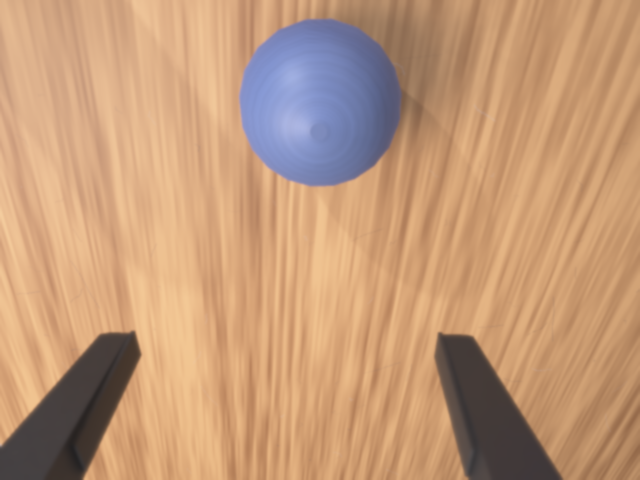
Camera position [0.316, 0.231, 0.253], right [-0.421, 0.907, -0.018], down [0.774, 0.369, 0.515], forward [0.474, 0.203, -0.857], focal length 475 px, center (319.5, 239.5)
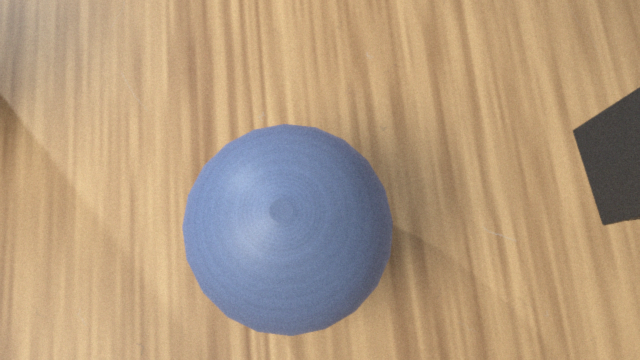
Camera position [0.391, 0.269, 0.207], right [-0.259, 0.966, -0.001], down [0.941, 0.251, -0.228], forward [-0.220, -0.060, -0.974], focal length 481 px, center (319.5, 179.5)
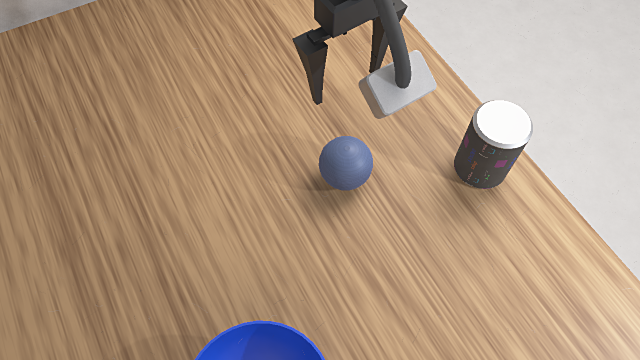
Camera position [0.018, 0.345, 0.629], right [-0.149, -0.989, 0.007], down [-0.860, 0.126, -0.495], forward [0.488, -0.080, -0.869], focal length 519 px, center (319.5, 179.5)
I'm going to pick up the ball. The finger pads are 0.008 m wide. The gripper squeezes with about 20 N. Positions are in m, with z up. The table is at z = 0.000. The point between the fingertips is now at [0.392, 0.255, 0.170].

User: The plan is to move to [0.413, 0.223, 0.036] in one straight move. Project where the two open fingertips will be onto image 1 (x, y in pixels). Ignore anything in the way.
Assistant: [157, 157] and [301, 157]

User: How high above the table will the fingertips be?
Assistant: 0.036 m

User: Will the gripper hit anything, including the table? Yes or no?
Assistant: Yes

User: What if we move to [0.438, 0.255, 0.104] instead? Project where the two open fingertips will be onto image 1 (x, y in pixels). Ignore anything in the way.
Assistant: [168, 304] and [342, 305]

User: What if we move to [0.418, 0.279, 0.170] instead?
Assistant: [199, 435] and [456, 437]

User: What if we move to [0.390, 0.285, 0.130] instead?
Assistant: [274, 280] and [494, 281]

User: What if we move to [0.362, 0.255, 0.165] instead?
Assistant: [180, 234] and [505, 234]
